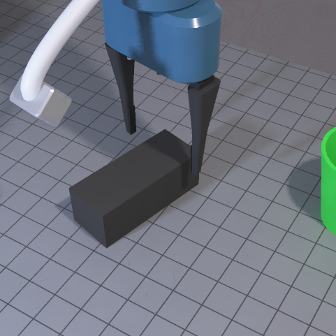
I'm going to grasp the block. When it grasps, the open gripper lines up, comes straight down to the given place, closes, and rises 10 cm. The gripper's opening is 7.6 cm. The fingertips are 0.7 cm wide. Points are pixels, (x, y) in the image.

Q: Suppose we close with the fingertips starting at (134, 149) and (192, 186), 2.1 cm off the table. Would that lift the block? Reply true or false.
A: true
